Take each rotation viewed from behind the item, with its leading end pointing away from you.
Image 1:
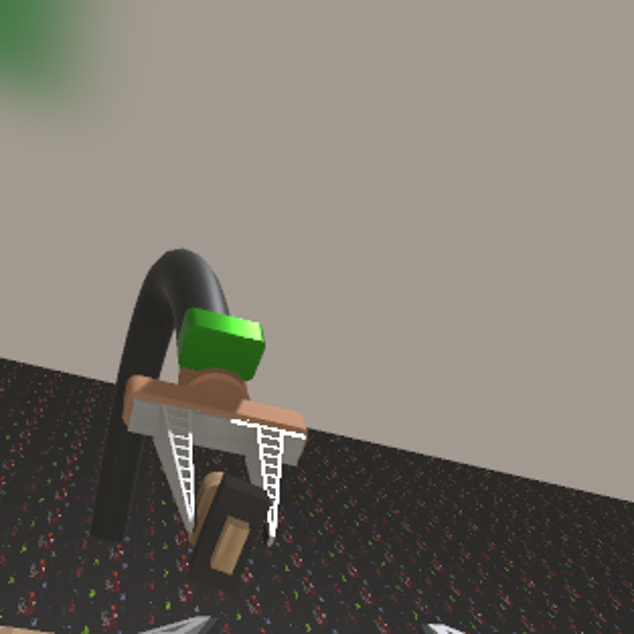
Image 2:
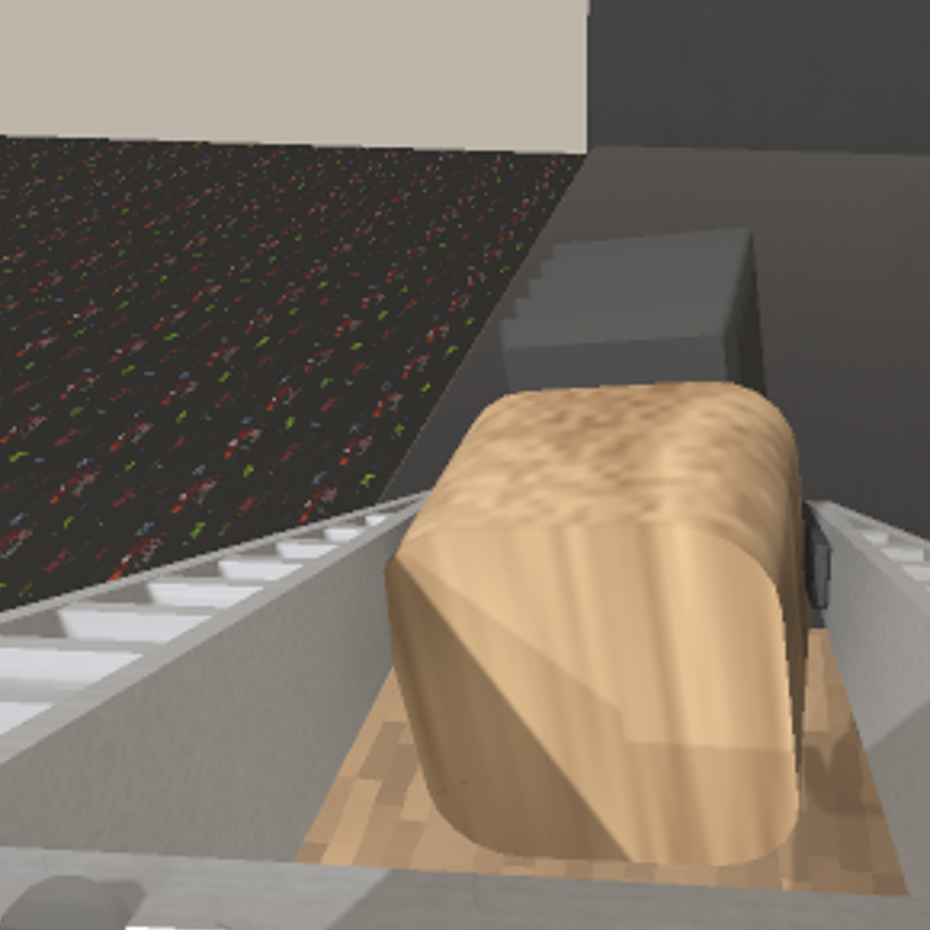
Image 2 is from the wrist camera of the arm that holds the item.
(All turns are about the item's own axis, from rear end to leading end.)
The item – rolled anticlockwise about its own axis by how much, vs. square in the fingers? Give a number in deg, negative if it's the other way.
+8
